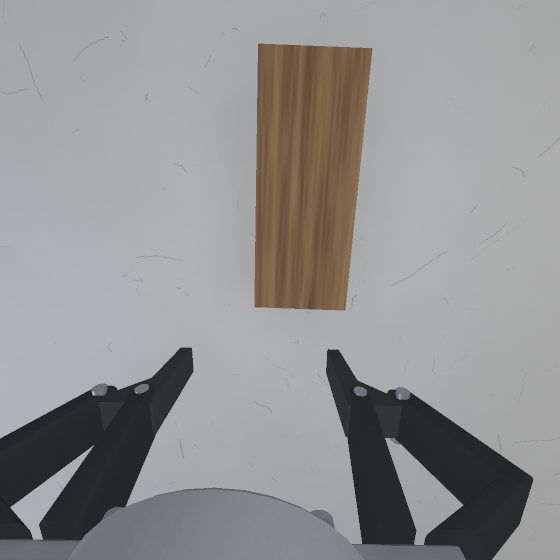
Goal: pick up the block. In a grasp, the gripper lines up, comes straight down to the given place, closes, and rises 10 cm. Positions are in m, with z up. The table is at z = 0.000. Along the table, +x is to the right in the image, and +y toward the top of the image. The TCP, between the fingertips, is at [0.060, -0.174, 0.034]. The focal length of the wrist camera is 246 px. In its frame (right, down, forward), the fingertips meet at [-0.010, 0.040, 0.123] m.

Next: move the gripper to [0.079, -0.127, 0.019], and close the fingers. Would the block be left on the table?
No
